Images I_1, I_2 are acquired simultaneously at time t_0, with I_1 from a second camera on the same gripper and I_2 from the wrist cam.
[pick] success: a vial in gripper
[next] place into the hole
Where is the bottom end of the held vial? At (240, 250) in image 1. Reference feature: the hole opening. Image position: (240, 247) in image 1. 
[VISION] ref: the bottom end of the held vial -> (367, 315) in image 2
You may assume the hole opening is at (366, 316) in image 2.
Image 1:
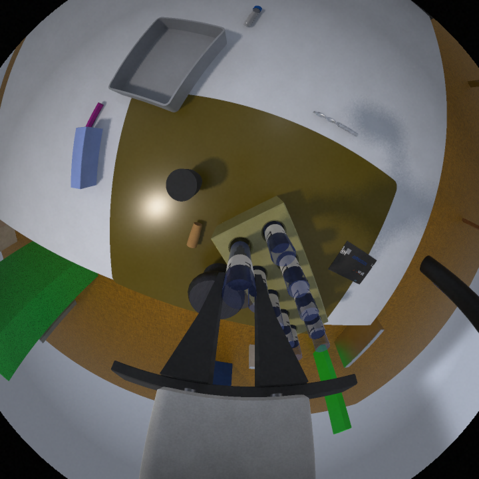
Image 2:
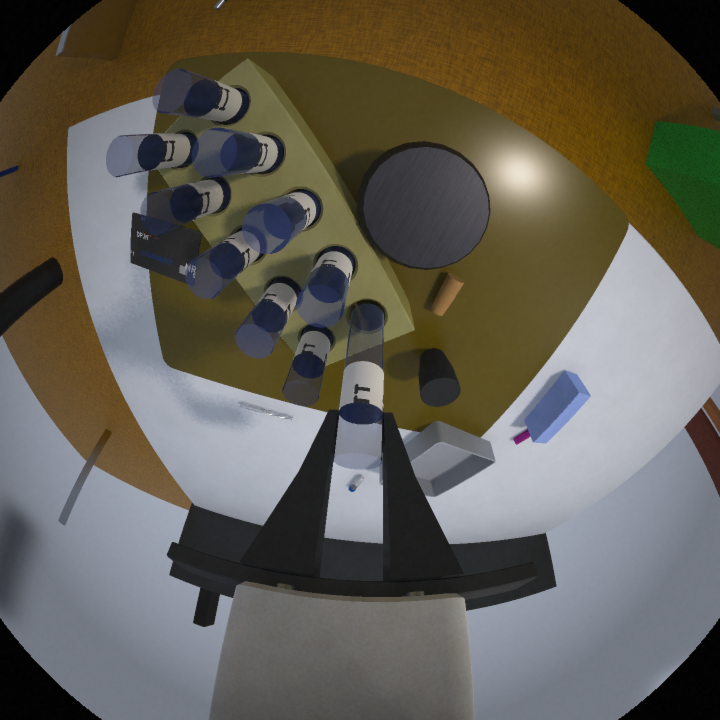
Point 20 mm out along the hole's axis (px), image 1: (240, 256)
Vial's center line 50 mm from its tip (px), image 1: (239, 266)
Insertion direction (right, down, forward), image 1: [0.03, -0.38, 0.92]
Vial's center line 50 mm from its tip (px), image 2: (363, 376)
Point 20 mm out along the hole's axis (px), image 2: (365, 333)
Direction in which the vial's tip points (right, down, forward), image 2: [0.06, -0.75, 0.66]
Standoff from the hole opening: 1.8 mm
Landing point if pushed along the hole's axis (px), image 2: (367, 314)
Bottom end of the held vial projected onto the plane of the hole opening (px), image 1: (240, 249)
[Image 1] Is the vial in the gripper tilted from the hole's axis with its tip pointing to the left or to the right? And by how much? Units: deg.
0°
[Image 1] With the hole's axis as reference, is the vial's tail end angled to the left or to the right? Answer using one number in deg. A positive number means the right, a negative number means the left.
0
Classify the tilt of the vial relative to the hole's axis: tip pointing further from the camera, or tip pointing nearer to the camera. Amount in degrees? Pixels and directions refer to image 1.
Further, 10°
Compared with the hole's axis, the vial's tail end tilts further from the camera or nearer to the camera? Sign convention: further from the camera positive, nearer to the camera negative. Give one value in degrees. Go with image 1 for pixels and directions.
-10
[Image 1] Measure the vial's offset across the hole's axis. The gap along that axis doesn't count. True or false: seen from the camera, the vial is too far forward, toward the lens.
False
